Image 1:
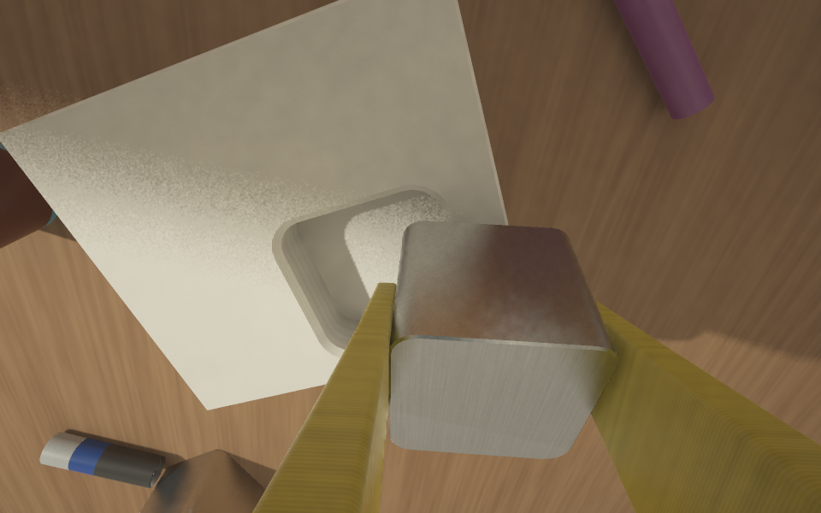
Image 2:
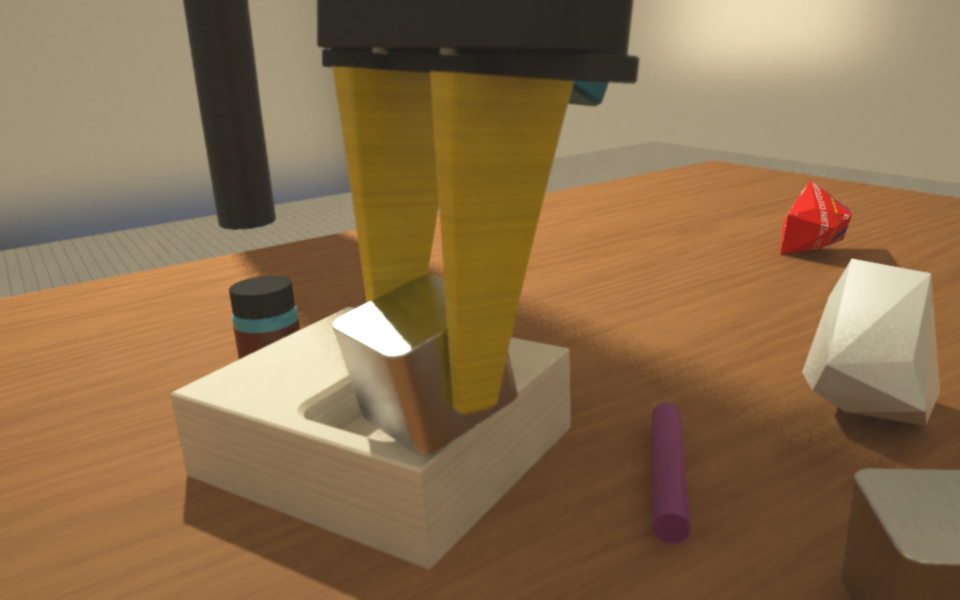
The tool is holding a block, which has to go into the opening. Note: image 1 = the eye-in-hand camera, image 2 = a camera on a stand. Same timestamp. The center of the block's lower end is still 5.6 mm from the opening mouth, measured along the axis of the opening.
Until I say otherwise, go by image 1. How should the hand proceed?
Swing the block's back end 11.0 degrees to the near side, pivoting on its leading end. Twist it 20.1 degrees counterclockwise, as seen from its back end. Move the block 26.5 mm left and 2.5 mm to the far side. Then slide it straight in.

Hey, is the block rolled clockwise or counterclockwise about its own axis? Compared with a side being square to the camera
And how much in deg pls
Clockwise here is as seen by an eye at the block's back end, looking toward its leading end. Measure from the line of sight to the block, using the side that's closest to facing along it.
clockwise, 11.9 degrees

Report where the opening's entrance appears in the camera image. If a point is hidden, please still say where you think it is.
[378, 282]

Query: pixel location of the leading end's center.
[477, 285]

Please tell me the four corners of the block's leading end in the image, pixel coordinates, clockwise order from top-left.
[404, 219], [572, 229], [535, 338], [401, 330]

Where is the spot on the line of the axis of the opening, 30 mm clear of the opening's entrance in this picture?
[364, 356]

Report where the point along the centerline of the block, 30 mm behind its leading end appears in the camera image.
[487, 386]

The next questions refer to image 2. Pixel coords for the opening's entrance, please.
[387, 397]

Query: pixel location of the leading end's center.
[439, 405]

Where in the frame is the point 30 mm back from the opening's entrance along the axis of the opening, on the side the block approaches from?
[378, 316]

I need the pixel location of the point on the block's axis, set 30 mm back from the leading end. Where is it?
[416, 324]

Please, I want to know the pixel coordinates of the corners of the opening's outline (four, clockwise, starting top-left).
[292, 411], [377, 361], [477, 384], [399, 442]

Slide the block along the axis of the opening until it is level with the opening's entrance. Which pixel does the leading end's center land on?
[440, 420]

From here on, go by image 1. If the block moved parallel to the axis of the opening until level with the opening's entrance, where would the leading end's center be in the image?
[474, 274]

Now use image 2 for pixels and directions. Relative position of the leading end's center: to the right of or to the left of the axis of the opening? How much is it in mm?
right, 17.0 mm

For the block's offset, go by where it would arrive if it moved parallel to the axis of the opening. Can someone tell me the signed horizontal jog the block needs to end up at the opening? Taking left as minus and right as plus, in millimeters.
-17.0 mm
